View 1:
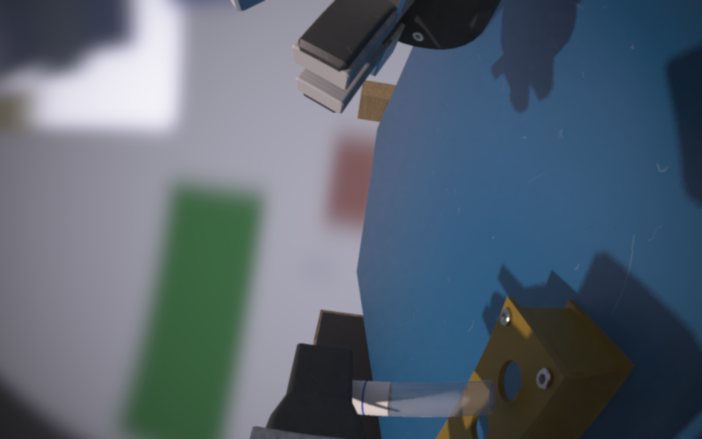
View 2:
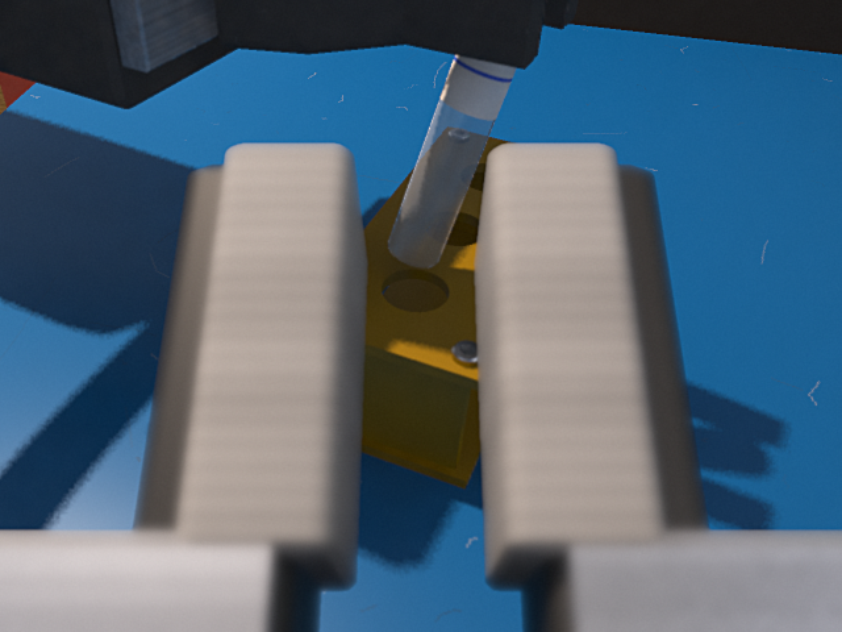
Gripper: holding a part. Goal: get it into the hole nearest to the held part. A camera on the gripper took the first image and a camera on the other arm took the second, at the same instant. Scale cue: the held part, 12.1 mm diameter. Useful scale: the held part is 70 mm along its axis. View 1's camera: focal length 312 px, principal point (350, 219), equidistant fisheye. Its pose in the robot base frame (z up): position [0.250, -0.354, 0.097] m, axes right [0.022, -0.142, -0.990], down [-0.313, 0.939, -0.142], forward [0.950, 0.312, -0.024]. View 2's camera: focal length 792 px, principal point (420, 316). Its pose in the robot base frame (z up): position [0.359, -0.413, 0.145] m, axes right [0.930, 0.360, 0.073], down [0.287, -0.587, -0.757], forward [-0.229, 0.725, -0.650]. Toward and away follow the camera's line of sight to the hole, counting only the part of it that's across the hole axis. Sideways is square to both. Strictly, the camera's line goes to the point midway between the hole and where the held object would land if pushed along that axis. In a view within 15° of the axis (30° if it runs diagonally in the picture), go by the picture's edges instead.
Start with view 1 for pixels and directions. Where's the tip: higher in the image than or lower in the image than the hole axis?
lower
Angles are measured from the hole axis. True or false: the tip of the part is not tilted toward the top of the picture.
False
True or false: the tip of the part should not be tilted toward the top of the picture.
True
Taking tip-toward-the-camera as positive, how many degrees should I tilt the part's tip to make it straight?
-18.0 degrees
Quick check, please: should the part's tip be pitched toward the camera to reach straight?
No
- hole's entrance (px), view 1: (509, 381)
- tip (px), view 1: (492, 397)
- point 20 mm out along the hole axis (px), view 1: (457, 382)
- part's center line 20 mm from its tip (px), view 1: (434, 399)
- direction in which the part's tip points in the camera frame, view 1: [0.97, -0.04, -0.23]
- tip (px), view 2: (412, 254)
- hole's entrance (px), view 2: (415, 290)
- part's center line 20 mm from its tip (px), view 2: (442, 174)
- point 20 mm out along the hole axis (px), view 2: (422, 214)
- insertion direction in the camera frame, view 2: [-0.07, 0.76, 0.65]
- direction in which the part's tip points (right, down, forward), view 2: [-0.33, 0.81, 0.48]
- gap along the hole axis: 5.8 mm
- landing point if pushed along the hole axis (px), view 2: (410, 275)
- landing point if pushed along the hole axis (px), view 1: (506, 396)
